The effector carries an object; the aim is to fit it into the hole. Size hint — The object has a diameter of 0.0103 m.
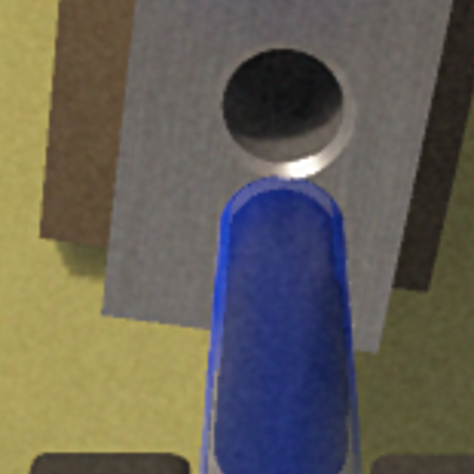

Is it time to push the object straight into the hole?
Yes. It's lined up and straight, so guide it straight in.

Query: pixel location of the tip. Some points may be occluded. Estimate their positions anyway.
(282, 228)

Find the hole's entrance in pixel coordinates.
(283, 111)

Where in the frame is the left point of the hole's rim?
(221, 110)

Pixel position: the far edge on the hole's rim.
(283, 168)

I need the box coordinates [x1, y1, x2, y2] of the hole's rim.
[221, 52, 344, 168]

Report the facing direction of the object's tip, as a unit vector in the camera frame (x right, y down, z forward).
[-0.03, -0.53, 0.85]

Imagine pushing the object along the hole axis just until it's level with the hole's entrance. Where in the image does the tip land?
(283, 114)

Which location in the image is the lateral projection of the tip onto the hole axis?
(282, 225)
